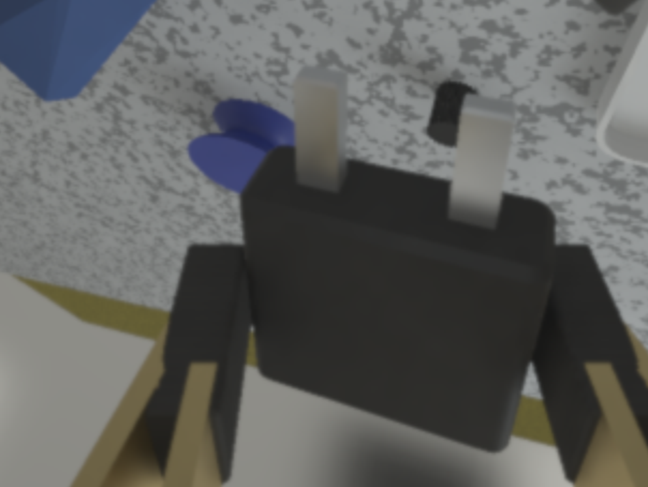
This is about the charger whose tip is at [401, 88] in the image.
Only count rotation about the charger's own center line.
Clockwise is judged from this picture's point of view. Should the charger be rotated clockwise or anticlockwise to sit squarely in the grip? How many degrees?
anticlockwise, 18°
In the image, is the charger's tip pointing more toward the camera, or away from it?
toward
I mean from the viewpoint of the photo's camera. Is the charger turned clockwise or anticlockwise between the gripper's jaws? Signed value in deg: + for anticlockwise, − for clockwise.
-18
